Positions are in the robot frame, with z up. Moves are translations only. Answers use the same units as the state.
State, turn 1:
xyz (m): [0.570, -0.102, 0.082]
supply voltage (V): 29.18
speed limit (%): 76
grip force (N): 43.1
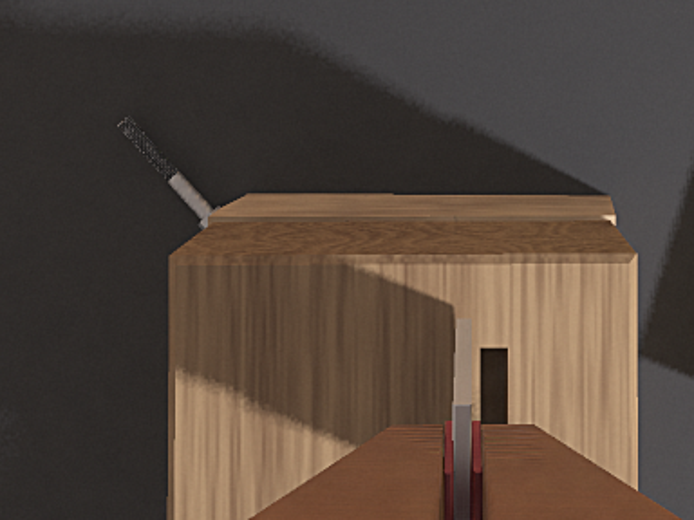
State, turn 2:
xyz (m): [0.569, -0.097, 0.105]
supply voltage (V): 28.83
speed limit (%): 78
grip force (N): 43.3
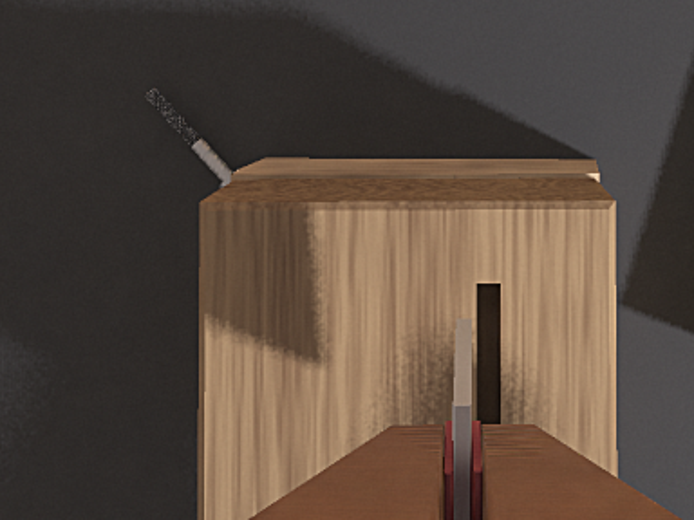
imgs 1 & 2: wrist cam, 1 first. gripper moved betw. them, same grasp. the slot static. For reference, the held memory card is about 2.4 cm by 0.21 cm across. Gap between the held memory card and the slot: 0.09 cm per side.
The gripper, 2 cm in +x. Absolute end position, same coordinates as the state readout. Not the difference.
[0.589, -0.097, 0.105]

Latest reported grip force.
43.3 N

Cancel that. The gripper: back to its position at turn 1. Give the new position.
[0.570, -0.102, 0.082]
